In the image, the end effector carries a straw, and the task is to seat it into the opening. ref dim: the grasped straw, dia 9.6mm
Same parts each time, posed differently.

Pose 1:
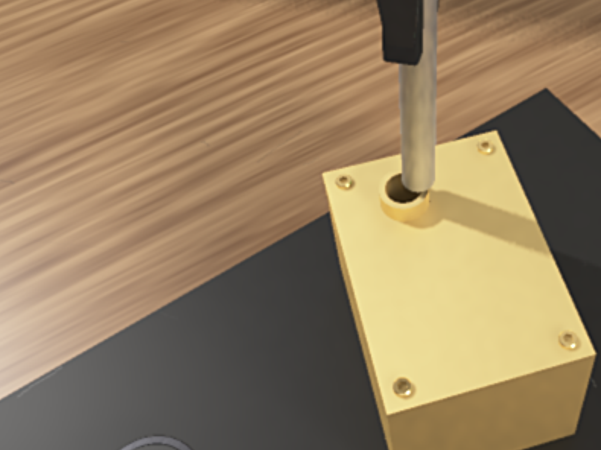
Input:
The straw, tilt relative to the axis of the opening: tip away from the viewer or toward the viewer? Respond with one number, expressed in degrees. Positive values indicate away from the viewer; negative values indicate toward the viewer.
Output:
-2
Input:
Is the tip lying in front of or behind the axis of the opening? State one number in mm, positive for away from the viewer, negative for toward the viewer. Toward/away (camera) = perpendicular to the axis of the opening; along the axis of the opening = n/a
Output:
1.8
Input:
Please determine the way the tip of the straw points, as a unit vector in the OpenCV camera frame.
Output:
[0.00, 0.66, 0.75]

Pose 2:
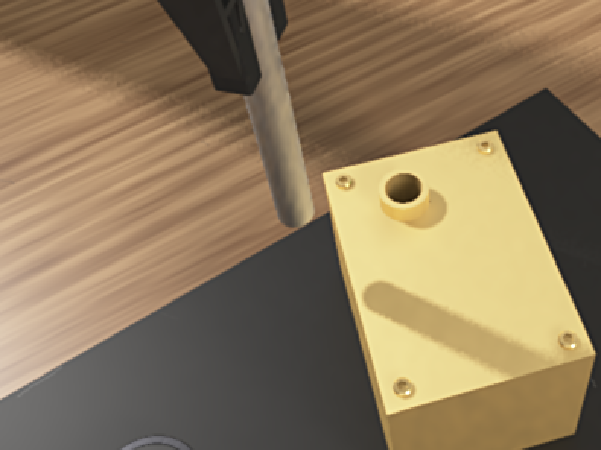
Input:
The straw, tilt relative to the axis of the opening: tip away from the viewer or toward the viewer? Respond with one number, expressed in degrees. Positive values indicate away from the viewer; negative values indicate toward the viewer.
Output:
0
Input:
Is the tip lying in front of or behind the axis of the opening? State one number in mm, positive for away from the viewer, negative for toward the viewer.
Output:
-15.5
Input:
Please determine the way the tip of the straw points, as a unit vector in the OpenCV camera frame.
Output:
[0.03, 0.64, 0.77]

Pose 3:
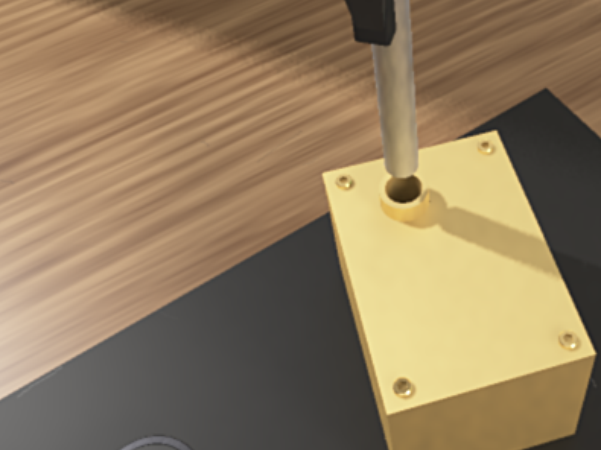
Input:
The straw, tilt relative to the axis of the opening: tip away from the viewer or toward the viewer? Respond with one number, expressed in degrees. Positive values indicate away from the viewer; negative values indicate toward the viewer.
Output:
0
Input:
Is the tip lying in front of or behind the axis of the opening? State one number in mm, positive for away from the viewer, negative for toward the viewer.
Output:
0.0
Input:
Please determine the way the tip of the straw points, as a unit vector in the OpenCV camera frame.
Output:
[0.03, 0.64, 0.77]

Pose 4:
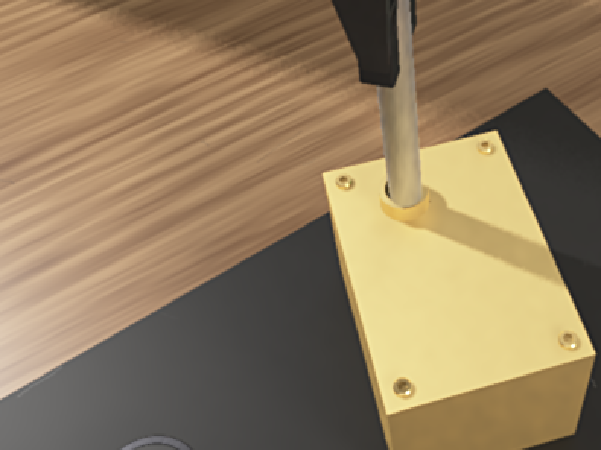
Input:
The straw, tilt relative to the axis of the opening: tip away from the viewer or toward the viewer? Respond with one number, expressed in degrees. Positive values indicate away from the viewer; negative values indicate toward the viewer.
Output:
0
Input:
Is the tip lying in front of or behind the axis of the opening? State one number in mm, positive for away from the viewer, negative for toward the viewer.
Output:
-2.0
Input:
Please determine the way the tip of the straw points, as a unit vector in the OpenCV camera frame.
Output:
[0.04, 0.64, 0.77]

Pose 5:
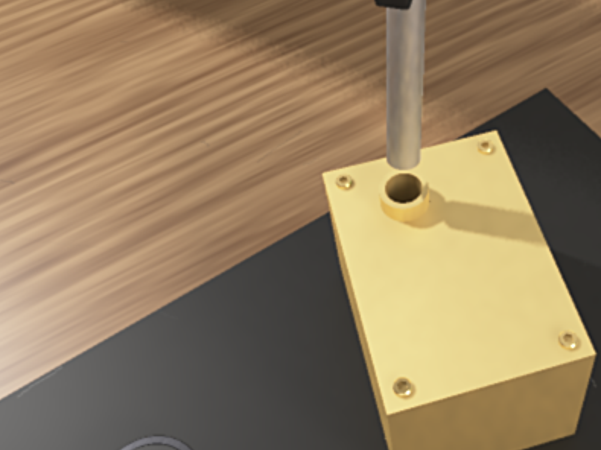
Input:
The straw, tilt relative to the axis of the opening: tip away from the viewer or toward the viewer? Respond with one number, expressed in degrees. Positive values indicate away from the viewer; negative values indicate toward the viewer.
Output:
-11
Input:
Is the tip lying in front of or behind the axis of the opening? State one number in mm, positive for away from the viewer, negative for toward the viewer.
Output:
1.8
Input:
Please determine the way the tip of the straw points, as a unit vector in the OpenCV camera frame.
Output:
[-0.03, 0.78, 0.62]

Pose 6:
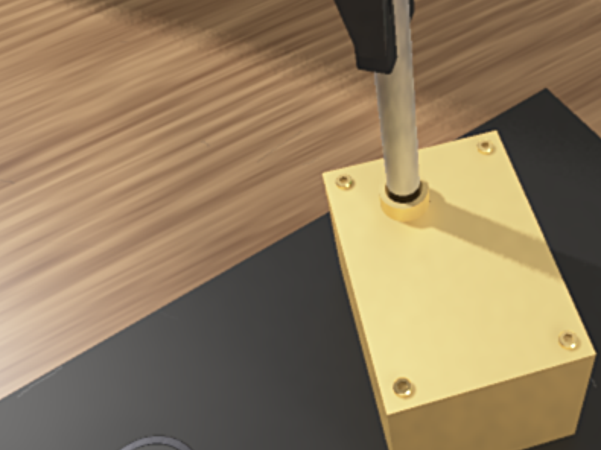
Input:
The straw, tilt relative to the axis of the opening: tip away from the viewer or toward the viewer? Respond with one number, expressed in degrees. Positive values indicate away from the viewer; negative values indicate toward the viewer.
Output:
1
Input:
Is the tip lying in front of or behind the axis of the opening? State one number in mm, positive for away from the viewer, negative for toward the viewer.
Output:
0.0
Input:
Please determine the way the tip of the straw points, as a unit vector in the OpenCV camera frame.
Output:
[0.04, 0.63, 0.77]

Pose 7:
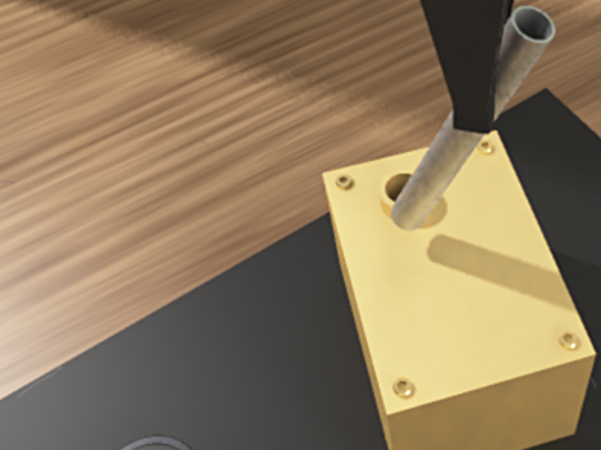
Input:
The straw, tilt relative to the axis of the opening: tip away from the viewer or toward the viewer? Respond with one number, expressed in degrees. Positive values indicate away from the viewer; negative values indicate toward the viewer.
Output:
7
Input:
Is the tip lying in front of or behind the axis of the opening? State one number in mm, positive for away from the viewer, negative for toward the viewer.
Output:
-12.2
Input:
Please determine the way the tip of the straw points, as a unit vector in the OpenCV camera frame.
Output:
[-0.32, 0.54, 0.78]

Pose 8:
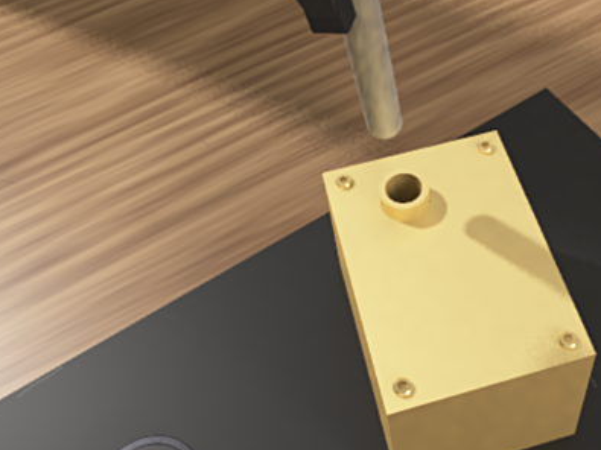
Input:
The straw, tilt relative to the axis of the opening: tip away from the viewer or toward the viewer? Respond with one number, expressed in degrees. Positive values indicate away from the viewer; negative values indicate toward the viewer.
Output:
10
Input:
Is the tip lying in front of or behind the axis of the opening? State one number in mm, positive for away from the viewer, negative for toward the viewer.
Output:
3.7
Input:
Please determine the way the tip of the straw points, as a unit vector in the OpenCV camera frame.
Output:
[0.08, 0.49, 0.87]
